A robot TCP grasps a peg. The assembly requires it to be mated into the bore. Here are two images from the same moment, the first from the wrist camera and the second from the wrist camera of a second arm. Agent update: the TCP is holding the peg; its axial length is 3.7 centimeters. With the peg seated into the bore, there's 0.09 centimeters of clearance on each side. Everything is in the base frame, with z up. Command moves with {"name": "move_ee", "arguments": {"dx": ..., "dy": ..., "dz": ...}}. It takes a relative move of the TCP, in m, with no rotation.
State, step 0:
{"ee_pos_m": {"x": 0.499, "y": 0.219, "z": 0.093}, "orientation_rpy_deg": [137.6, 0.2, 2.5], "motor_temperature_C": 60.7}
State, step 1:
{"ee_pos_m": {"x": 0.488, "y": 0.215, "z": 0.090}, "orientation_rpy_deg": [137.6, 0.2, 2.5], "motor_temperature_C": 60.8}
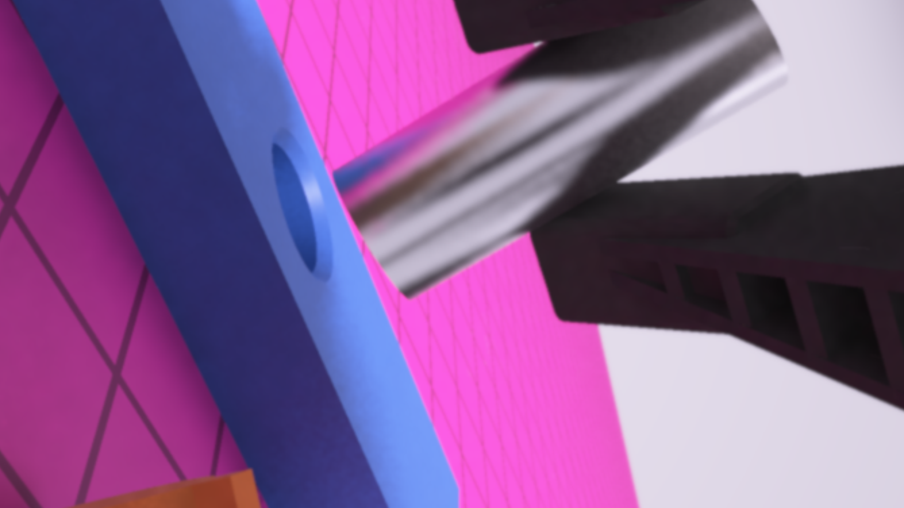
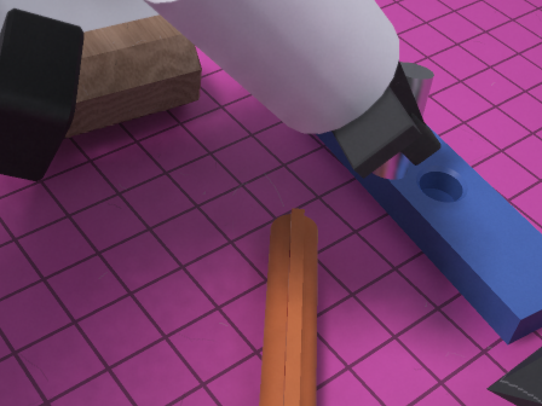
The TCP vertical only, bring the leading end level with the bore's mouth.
{"name": "move_ee", "arguments": {"dx": 0.000, "dy": 0.000, "dz": -0.012}}

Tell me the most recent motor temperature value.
60.8 C

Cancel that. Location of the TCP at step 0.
{"x": 0.499, "y": 0.219, "z": 0.093}

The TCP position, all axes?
{"x": 0.488, "y": 0.215, "z": 0.090}

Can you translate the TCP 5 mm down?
{"name": "move_ee", "arguments": {"dx": 0.000, "dy": 0.000, "dz": -0.005}}
